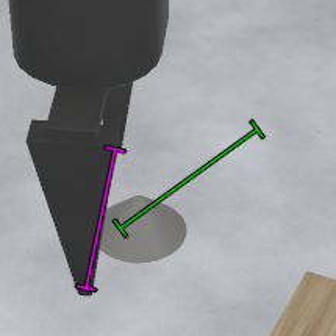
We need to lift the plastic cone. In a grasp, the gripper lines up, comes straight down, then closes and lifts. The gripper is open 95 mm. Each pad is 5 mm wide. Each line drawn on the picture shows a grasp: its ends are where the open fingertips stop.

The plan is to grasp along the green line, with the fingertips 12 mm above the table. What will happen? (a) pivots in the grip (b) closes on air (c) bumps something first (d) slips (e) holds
d
